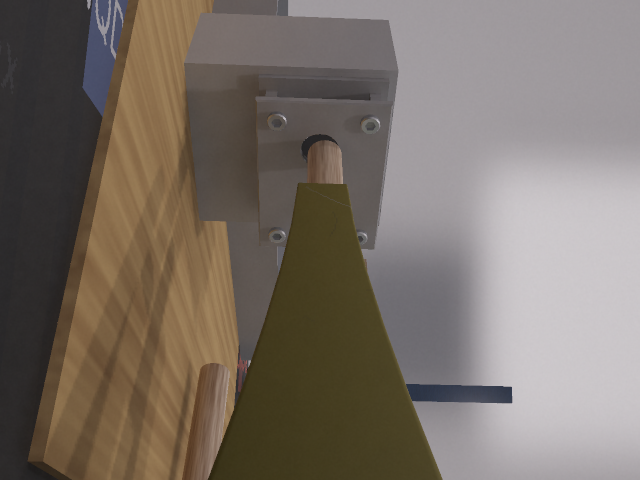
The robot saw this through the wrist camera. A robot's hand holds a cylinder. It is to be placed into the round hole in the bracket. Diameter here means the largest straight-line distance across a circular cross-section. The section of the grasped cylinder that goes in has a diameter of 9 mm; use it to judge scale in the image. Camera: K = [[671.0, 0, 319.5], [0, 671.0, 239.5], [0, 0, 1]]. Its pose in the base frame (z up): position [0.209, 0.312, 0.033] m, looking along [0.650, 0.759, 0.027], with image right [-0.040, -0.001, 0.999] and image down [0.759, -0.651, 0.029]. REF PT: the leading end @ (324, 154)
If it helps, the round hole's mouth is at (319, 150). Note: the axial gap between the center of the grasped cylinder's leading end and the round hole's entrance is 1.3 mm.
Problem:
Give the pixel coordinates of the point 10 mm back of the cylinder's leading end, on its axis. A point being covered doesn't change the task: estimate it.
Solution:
(325, 175)

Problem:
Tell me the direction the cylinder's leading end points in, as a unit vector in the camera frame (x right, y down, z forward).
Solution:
[0.00, -0.63, 0.78]

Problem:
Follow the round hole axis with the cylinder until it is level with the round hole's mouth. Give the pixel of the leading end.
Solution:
(324, 152)

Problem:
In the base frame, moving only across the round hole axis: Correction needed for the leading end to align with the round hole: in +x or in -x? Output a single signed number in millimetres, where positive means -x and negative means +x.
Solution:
0.5

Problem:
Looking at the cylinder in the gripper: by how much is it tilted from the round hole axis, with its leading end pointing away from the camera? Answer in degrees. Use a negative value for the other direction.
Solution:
2

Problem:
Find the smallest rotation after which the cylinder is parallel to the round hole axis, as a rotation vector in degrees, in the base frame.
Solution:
[0, 0, 2]

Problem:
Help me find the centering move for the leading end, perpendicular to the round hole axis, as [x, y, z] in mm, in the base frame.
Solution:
[-0.5, 0.0, -1.4]
